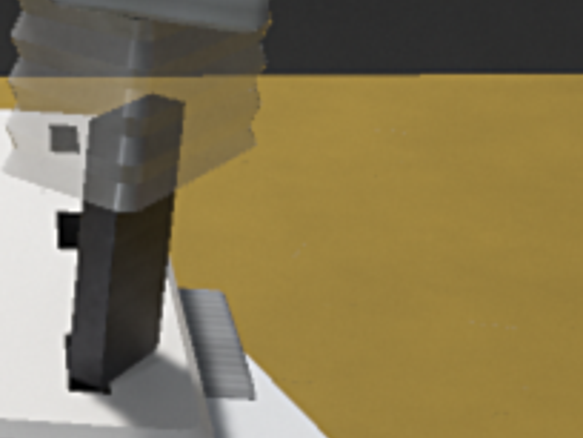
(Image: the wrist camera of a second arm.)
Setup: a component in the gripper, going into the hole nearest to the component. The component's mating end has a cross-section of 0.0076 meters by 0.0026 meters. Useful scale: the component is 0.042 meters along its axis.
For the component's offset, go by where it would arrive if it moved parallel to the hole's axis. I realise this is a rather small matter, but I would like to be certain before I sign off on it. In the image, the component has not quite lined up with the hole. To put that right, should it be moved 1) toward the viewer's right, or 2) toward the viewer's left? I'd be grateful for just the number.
2
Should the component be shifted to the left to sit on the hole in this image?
Yes
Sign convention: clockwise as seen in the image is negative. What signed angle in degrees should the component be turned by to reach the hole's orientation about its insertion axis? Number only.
36
